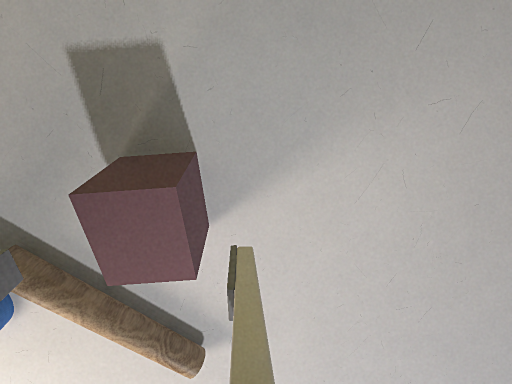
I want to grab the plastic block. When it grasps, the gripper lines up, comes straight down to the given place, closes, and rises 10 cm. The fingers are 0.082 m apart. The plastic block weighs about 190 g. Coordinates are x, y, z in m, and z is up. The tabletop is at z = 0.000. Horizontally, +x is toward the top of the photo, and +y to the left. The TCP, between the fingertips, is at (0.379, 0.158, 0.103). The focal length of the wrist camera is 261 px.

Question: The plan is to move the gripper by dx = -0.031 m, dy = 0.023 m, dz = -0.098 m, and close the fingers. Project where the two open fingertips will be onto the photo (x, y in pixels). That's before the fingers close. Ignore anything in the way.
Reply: (104, 208) and (211, 206)

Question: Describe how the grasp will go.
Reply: It's held firmly, and lifts cleanly.

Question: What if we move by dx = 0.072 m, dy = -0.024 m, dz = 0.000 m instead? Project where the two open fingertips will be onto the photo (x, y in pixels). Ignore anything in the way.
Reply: (1, 49) and (310, 50)

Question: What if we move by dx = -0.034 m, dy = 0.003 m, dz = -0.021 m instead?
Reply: (69, 287) and (229, 284)
